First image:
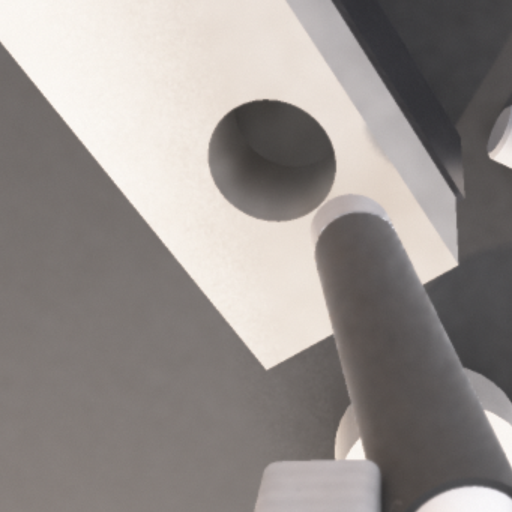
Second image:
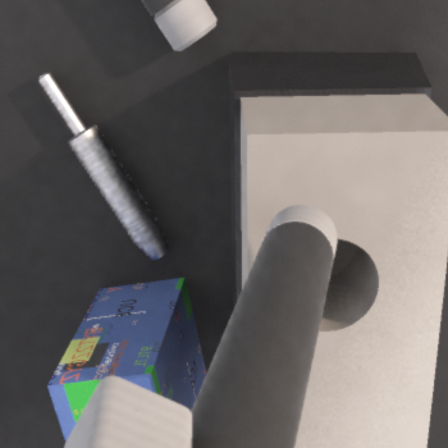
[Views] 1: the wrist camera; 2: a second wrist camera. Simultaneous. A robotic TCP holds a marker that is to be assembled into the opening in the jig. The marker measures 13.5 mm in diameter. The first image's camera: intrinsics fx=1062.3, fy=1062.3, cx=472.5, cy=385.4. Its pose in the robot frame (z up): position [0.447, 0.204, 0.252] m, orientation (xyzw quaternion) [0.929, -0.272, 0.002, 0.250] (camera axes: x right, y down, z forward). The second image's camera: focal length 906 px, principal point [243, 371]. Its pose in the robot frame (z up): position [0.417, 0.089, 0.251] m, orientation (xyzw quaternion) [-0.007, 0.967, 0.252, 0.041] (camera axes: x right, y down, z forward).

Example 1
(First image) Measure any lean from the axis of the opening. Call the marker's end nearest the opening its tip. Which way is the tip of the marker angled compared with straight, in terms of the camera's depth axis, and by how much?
Away from the camera, 8°
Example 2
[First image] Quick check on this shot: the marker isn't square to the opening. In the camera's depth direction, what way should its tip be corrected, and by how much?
Toward the camera, 8°
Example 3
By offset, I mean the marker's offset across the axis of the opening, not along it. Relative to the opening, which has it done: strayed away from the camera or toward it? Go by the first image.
away
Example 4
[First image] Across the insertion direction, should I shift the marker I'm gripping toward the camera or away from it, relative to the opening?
I should shift it toward the camera.
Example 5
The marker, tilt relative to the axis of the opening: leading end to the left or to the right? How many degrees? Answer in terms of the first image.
left, 9°
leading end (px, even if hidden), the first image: [350, 232]
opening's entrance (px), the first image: [272, 162]
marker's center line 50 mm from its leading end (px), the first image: [398, 360]
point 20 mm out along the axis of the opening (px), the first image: [254, 209]
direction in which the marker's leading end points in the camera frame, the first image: [-0.22, -0.44, 0.87]
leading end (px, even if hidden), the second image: [302, 237]
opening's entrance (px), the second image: [328, 286]
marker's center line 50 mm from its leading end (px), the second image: [265, 354]
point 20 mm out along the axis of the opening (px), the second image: [341, 329]
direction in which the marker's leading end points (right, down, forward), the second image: [0.16, -0.47, 0.87]
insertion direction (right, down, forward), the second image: [-0.04, -0.49, 0.87]
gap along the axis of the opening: 9 mm
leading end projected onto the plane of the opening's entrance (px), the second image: [298, 221]
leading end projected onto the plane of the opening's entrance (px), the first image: [354, 212]
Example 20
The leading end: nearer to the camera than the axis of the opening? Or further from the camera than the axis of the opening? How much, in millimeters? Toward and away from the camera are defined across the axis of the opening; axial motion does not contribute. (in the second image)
nearer, 16 mm
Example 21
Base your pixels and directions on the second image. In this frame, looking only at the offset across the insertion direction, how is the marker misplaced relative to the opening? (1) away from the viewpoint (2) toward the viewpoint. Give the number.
2
